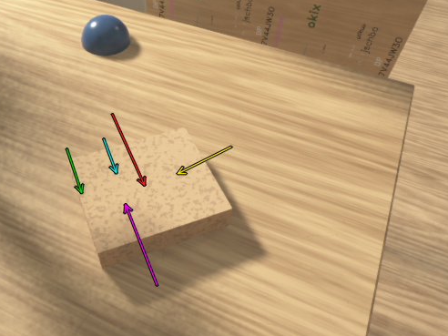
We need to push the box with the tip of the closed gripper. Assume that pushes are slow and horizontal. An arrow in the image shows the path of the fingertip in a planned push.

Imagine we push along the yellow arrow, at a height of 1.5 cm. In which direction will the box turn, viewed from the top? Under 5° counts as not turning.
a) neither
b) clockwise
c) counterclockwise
a
